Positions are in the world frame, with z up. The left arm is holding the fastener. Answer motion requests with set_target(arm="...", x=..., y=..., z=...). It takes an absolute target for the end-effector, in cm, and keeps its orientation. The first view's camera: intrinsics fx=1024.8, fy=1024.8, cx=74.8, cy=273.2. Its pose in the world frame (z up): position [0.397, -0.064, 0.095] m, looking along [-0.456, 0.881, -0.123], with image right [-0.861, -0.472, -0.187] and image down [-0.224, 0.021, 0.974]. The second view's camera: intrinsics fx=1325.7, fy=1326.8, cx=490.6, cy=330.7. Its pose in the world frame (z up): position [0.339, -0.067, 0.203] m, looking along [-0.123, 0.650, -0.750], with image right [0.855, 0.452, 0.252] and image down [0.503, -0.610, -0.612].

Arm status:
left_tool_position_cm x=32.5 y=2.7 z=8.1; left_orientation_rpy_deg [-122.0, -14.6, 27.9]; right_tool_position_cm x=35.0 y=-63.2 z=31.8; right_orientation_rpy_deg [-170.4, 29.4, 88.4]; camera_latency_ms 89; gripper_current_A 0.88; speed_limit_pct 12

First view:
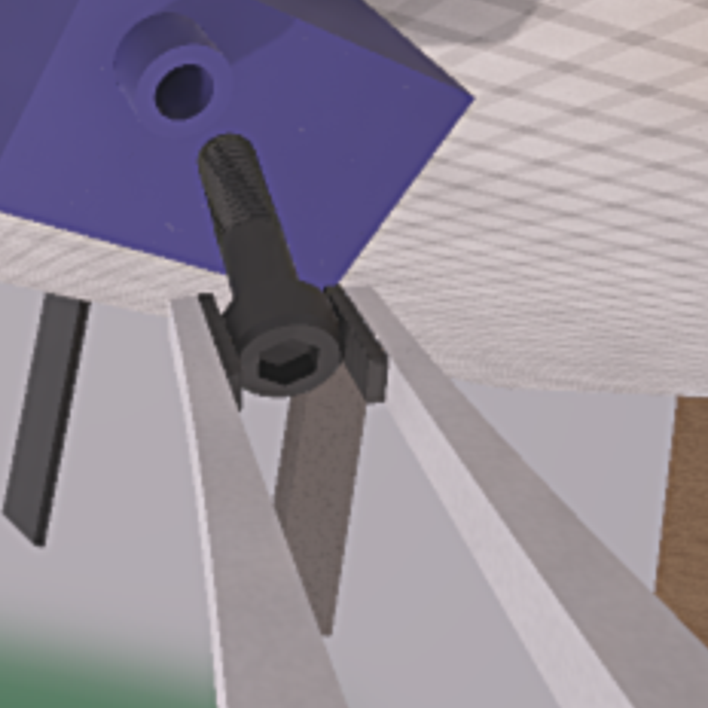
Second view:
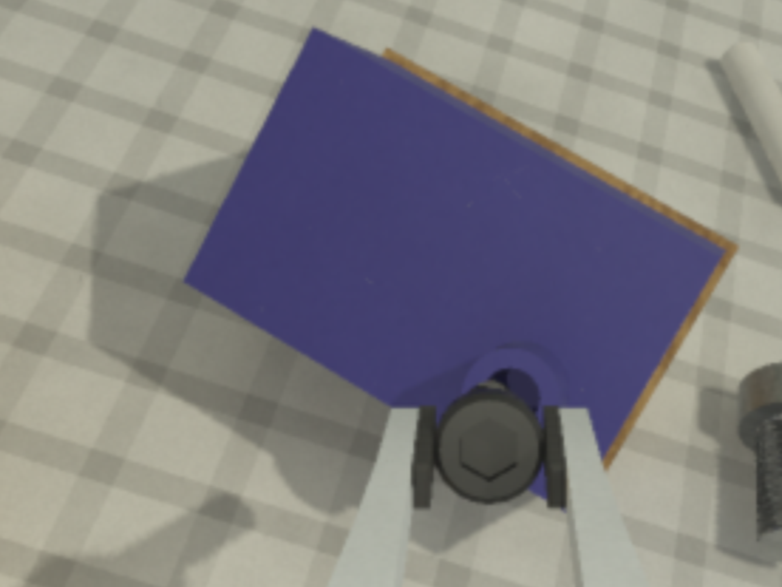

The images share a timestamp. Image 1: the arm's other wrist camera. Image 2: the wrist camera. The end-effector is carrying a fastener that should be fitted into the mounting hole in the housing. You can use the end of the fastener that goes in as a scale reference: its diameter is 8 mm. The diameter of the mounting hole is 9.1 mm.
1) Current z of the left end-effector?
8.1

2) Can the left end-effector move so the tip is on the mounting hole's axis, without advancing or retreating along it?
set_target(arm="left", x=32.5, y=2.7, z=8.1)

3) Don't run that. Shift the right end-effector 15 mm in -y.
set_target(arm="right", x=35.0, y=-64.7, z=31.8)
